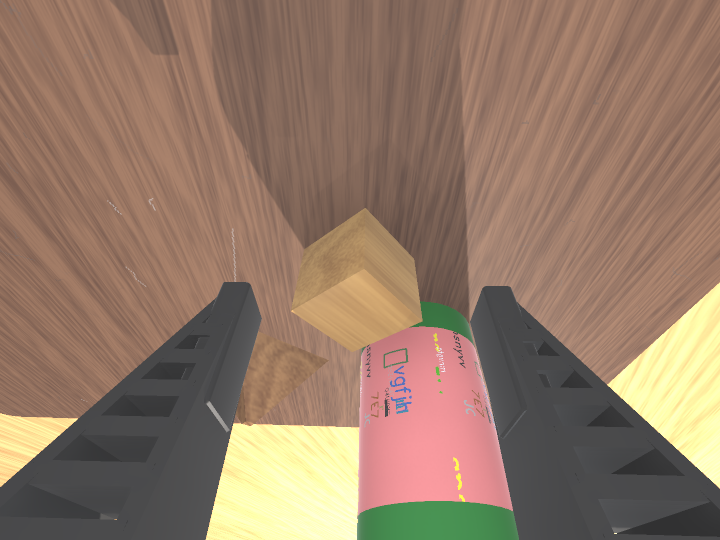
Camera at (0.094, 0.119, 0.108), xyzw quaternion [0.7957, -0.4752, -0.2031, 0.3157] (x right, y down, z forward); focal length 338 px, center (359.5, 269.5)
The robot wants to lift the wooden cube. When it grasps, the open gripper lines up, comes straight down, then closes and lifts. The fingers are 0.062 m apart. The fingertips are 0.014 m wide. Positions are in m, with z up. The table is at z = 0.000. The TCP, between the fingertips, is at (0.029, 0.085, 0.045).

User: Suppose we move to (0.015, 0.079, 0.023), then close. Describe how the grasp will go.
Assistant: It's held firmly, and lifts cleanly.

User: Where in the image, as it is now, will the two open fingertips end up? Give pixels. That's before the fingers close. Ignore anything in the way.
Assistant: (277, 283) and (448, 285)
